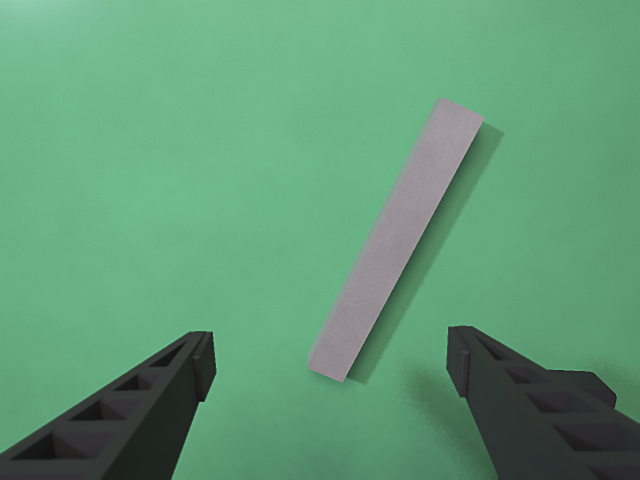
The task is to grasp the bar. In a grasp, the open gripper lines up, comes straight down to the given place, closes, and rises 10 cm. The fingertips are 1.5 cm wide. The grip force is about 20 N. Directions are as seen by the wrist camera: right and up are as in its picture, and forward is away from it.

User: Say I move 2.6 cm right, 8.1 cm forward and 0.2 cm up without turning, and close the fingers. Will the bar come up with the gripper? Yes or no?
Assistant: Yes

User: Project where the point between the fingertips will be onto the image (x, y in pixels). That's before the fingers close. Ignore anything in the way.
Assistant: (381, 306)
